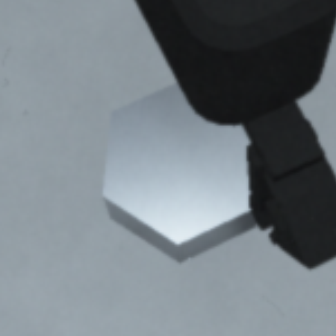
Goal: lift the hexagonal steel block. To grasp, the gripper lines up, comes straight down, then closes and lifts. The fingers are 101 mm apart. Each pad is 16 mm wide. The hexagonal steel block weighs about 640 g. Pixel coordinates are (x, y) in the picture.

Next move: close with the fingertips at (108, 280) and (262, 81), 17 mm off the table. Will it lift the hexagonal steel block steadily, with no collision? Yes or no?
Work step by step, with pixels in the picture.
Way in: clear.
The fingers overlap it by 10 mm from their tips.
Width at the pads: 58 mm
Once gripped, the pads press on it head-on.
Weight: about 640 g
Center of mass: (185, 171), 4 mm horizontally from the middle of where it's gripped
The pads can hold that.
Answer: Yes
